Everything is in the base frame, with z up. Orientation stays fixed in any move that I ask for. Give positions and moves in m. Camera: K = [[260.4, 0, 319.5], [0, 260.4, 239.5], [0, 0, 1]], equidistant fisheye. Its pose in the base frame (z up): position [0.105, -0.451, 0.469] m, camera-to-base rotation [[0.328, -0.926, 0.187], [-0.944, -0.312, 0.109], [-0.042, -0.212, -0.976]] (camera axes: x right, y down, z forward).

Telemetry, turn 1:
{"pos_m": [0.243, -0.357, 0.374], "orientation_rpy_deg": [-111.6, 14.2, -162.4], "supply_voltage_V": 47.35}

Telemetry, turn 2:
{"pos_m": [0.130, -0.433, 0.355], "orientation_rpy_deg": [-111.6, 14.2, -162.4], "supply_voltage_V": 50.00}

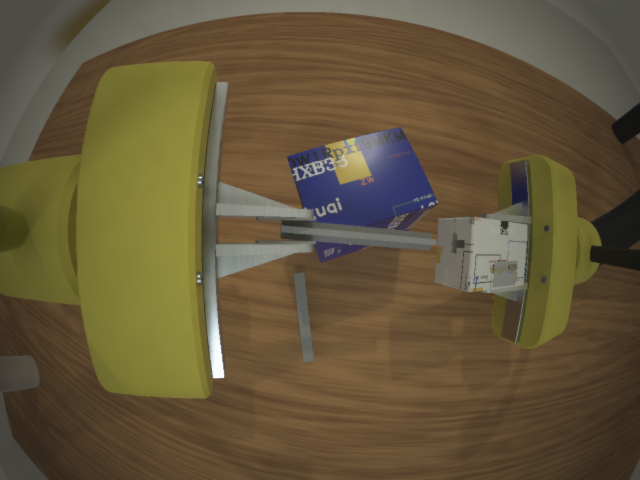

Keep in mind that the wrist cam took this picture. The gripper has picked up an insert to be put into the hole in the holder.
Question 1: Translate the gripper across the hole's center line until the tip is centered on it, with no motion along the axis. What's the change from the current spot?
[-0.001, -0.002, 0.006]
